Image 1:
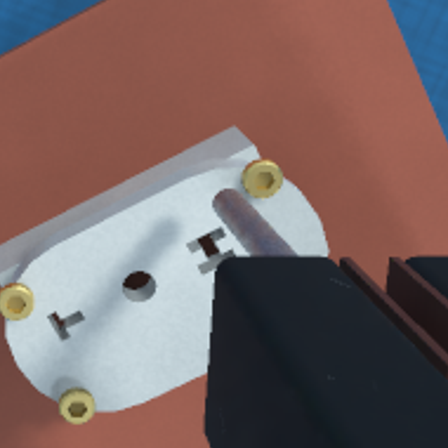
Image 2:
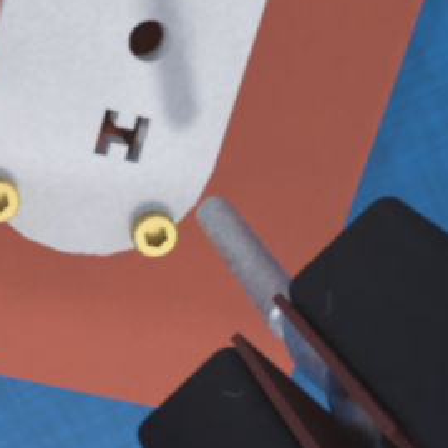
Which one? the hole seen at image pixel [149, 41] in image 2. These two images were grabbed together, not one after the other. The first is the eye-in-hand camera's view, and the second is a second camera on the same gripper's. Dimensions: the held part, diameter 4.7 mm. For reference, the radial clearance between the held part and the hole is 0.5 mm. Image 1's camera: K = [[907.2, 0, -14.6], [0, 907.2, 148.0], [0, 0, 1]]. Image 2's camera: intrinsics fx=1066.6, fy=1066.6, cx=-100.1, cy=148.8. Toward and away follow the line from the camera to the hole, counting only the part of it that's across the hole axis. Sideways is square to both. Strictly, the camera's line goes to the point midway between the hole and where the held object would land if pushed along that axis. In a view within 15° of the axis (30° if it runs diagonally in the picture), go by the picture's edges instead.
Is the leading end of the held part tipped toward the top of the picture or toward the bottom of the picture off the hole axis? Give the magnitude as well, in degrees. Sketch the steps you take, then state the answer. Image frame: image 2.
Leading end at (214, 212)
50 mm back along its center line: (364, 417)
If it were straight, that would be at (381, 405)
The difference has a component of 12.2 px toward the bottom of the picture
At about 10.96 px/mm, that's 12.2 / 10.96 = 1.1 mm
Its tail end leans asin(1.1 / 50) = 1° that way, so its leading end points toward the top of the picture
=> Up, 1°

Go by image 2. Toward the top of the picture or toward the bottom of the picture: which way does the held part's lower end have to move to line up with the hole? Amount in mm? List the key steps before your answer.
Leading end at (214, 212), hole at (149, 41)
Gap along the axis ≈ 10.8 mm
Pushed straight in, it lands at (192, 187)
Its miss has a component of 147.0 px toward the bottom of the picture
Scale that way ≈ 7.21 px/mm
Offset = 147.0 / 7.21 = 20.4 mm
=> Up, 20.4 mm

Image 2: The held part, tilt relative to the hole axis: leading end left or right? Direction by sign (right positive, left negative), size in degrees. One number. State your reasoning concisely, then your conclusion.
Leading end at (214, 212)
50 mm back along its center line: (364, 417)
If it were straight, that would be at (381, 405)
The difference has a component of 15.4 px left
At about 12.1 px/mm, that's 15.4 / 12.1 = 1.3 mm
Its tail end leans asin(1.3 / 50) = 1° that way, so its leading end points right
=> +1
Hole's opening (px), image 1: (139, 286)
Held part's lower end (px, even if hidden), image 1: (227, 201)
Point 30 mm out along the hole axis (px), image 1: (175, 379)
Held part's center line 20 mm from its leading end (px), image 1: (271, 253)
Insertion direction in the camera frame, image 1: [0.00, -0.27, 0.96]
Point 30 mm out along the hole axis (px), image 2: (211, 87)
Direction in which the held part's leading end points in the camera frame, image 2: [0.03, -0.28, 0.96]
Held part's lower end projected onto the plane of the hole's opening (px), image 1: (210, 179)

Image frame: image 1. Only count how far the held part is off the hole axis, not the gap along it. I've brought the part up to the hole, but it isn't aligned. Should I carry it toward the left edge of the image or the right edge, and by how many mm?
The left edge, 18.5 mm

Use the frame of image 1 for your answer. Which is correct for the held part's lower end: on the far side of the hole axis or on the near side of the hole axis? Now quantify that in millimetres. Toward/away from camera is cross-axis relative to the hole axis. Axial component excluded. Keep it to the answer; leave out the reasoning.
Near side, 11.1 mm
